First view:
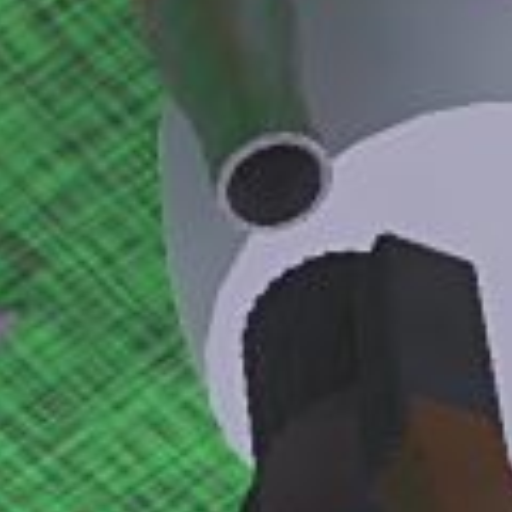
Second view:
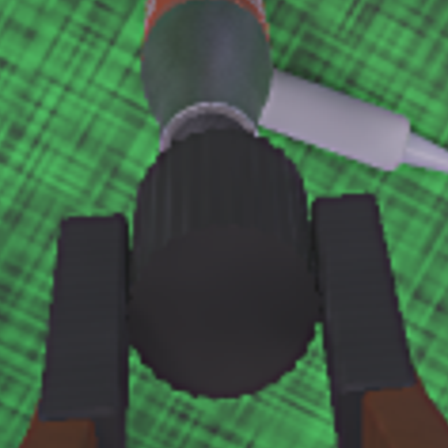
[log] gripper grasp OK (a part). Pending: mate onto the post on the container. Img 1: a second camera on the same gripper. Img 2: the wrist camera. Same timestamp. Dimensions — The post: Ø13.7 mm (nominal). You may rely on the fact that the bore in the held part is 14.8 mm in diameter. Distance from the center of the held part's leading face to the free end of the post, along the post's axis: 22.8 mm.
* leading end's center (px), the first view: (338, 332)
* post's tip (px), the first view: (275, 185)
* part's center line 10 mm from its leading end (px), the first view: (352, 399)
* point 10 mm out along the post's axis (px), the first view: (294, 240)
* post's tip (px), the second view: (210, 154)
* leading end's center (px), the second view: (221, 207)
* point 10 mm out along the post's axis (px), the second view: (211, 184)
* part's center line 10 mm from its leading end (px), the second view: (222, 256)
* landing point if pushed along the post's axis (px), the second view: (217, 134)
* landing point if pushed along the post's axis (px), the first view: (291, 197)
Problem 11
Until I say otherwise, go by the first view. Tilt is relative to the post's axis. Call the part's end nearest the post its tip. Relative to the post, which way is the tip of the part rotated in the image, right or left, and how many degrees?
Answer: Right, 5 degrees
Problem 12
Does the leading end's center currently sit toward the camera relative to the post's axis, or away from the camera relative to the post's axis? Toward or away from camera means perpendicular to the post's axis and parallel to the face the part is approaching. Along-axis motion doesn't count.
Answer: away
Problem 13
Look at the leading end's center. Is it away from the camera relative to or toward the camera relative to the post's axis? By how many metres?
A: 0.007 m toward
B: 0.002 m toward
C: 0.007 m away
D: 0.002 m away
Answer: D
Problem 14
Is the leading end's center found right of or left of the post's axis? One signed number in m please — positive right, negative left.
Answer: 0.001
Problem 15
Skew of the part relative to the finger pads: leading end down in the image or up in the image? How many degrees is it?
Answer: 1° down
